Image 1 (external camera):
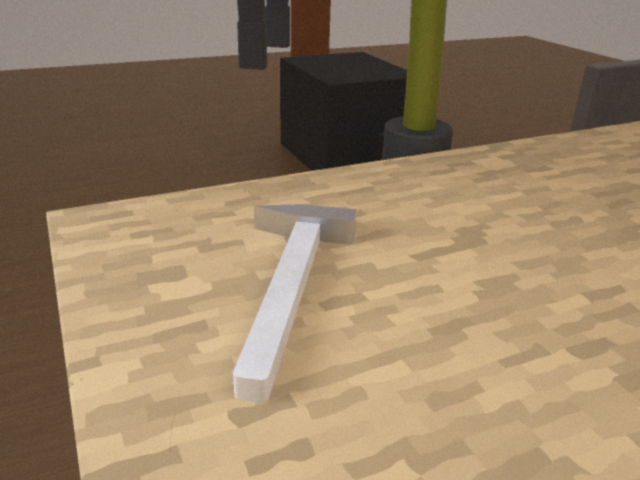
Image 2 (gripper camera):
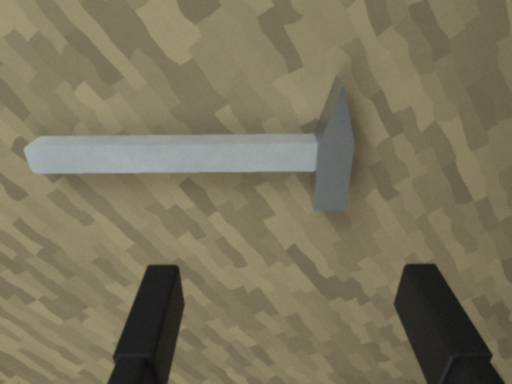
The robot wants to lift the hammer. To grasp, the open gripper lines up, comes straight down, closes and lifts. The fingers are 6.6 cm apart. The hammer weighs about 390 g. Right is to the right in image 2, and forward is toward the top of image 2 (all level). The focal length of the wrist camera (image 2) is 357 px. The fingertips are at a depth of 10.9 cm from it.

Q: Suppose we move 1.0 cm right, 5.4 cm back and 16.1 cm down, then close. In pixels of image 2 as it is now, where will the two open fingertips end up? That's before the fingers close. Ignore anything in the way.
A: (239, 183) and (325, 182)

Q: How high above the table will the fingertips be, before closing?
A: 0.8 cm

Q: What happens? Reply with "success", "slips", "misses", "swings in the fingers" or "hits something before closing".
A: hits something before closing

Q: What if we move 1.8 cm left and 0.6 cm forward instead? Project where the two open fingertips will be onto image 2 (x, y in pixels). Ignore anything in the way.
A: (119, 270) and (341, 269)

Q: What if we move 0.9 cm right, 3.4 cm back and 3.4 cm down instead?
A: (223, 285) and (375, 284)

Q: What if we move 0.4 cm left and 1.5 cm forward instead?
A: (162, 248) and (393, 247)

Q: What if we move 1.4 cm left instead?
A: (136, 285) and (351, 285)

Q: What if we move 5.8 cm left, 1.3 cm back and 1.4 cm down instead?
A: (31, 284) and (215, 283)

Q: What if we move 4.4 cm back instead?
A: (195, 373) and (373, 372)
